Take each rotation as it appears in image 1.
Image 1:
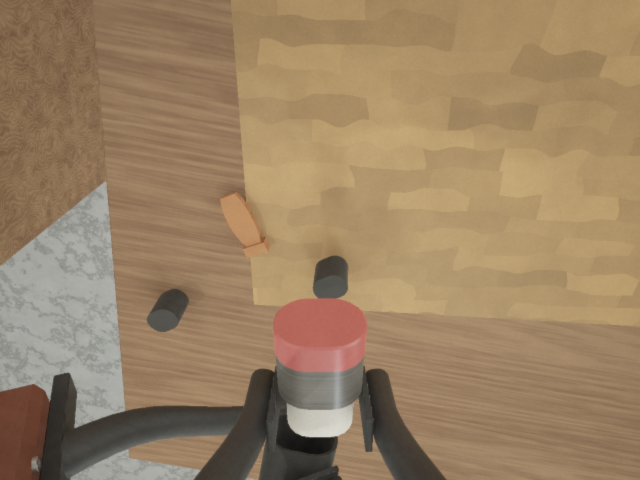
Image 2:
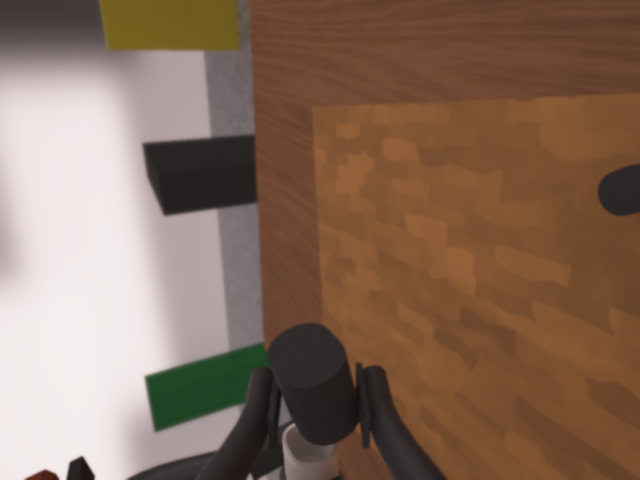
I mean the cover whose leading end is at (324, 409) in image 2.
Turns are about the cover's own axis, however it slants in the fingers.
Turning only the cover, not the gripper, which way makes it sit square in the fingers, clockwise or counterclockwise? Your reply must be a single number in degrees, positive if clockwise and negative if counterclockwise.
-28.8
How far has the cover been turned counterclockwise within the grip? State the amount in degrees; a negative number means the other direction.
-28.8
